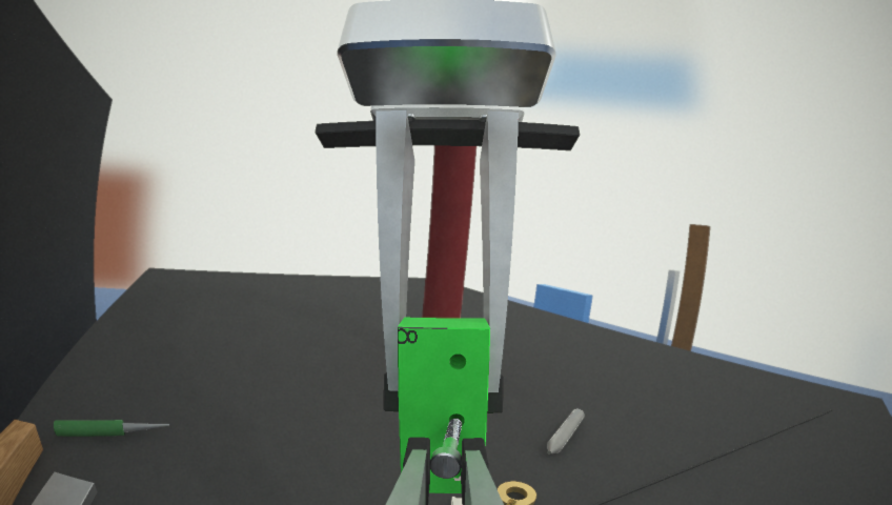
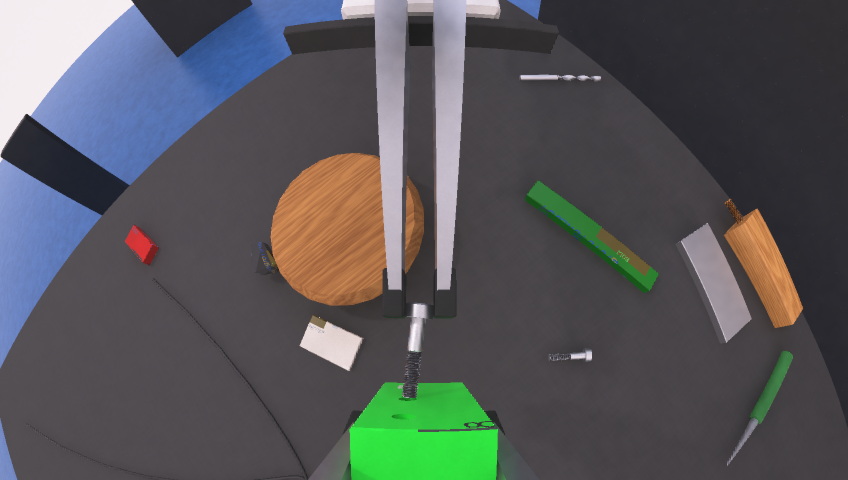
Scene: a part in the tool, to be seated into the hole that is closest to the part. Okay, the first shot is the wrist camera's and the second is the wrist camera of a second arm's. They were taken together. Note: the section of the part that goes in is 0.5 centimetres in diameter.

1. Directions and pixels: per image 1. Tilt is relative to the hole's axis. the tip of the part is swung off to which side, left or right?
right

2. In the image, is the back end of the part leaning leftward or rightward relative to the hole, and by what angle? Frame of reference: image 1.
Leftward, 7°

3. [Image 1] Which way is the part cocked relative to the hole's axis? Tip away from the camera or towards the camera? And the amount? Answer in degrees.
away, 1°

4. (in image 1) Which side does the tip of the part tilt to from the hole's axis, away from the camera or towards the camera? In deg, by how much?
away, 1°

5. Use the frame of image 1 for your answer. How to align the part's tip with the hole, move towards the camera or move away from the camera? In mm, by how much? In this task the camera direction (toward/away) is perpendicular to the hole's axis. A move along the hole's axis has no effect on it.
towards, 1 mm

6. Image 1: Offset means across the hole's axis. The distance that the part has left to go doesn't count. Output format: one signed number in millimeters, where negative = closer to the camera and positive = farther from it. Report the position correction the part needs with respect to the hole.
-1
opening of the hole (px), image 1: (456,420)
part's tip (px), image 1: (455,424)
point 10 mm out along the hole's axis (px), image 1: (457,432)
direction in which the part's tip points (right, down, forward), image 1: [0.12, 0.01, 0.99]
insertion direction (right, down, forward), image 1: [0.01, 0.00, 1.00]
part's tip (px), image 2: (409,397)
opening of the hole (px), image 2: (407,398)
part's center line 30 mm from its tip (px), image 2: (420,306)
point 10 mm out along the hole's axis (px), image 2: (407,368)
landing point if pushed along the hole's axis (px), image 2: (409,398)
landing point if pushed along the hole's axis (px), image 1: (455,423)

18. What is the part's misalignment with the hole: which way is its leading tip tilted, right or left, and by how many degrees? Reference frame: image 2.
Left, 7 degrees

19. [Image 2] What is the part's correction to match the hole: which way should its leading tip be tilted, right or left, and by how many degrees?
Right, 7 degrees
